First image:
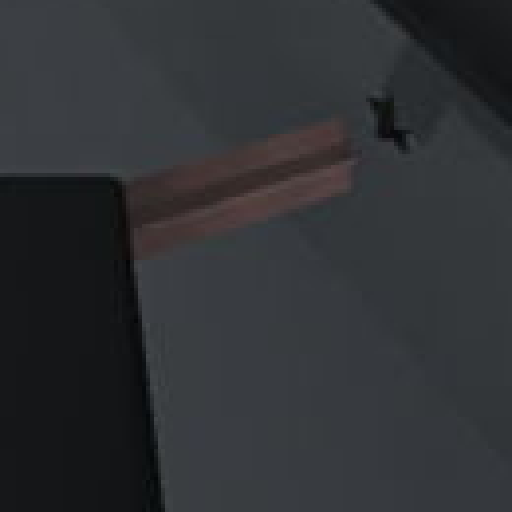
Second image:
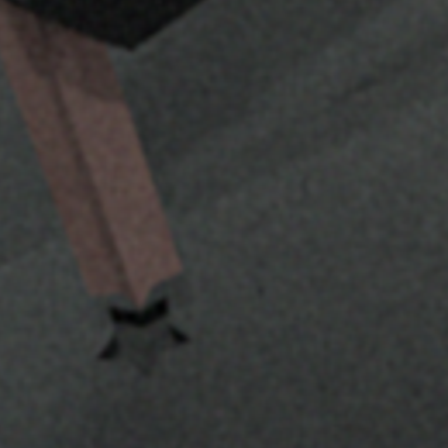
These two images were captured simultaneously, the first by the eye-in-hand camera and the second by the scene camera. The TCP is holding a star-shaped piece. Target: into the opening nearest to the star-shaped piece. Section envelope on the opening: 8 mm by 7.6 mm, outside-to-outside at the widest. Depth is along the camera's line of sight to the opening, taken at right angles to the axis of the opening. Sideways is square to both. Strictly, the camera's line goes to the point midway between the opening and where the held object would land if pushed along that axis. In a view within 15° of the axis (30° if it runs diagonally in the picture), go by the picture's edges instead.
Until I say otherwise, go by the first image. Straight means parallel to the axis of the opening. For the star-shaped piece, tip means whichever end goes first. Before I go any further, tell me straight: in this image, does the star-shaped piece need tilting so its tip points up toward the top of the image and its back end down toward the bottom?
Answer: Yes

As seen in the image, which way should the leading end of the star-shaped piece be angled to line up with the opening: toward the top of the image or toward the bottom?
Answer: top

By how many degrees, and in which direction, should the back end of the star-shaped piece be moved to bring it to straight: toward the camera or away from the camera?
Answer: 9°, away from the camera

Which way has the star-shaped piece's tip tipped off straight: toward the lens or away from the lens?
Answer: Away from the lens, by 9°.

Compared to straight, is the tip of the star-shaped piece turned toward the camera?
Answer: No

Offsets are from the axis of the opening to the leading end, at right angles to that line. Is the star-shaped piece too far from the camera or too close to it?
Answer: Too close to the camera, by 0.9 mm.
